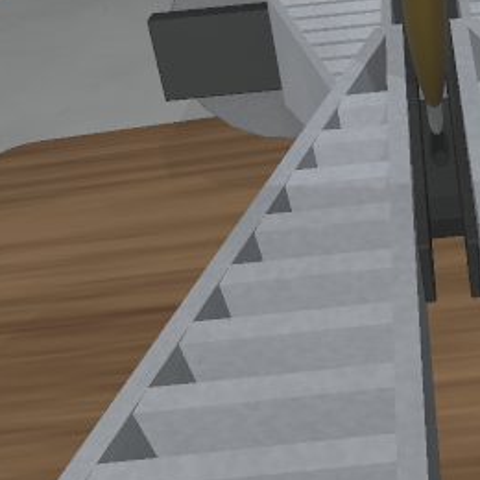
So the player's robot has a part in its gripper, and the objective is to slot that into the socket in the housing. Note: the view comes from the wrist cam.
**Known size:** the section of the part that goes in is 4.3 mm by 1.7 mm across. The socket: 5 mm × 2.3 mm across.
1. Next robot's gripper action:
It's lined up and straight, so slide it straight in.
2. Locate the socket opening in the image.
(439, 146)
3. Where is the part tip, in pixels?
(435, 117)
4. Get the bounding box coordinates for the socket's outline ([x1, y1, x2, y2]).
[430, 128, 448, 164]
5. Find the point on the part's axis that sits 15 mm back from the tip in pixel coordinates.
(430, 66)
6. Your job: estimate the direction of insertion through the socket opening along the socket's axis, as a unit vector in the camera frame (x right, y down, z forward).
[0.03, 0.36, 0.93]
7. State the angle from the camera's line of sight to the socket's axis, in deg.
19
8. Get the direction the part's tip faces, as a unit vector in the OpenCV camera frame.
[0.03, 0.36, 0.93]
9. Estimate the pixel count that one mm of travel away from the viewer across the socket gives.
7.4
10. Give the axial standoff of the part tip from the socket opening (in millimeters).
10.8
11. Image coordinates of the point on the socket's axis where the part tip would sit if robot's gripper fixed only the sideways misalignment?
(436, 117)
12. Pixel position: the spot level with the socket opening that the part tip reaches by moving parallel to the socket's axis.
(438, 146)
